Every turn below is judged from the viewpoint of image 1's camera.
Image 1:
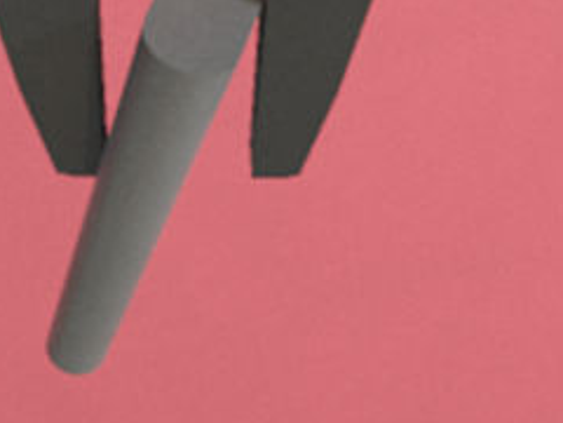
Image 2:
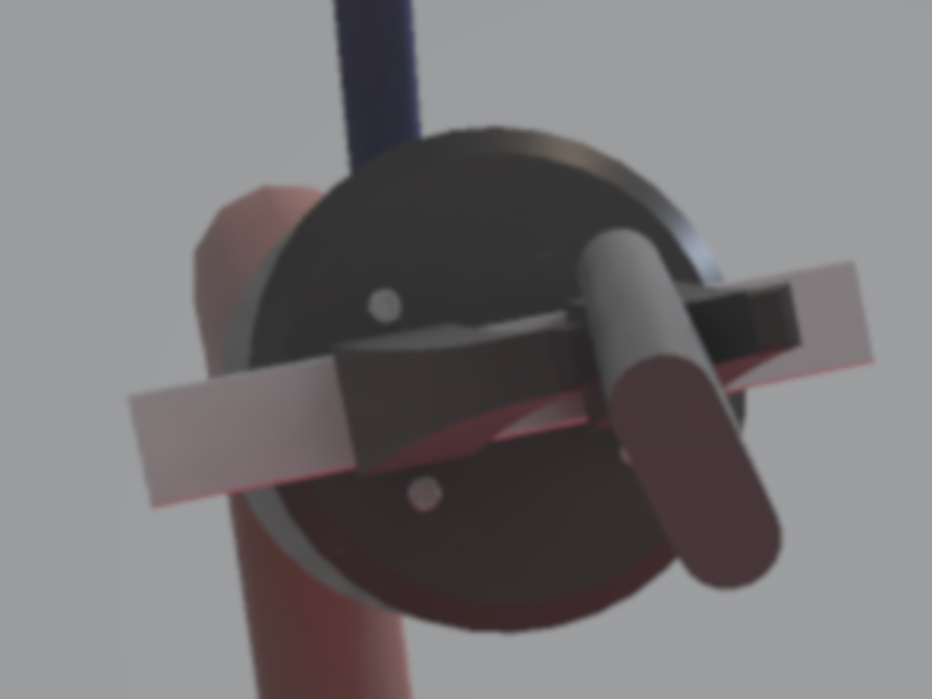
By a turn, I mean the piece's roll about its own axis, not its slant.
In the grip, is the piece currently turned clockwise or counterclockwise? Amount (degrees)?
Clockwise, 18°
